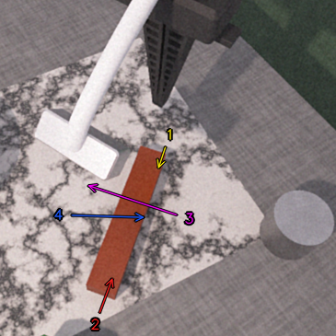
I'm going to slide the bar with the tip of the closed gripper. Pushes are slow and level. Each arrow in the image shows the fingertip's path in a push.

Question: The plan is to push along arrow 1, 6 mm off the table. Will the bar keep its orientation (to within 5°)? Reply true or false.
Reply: true
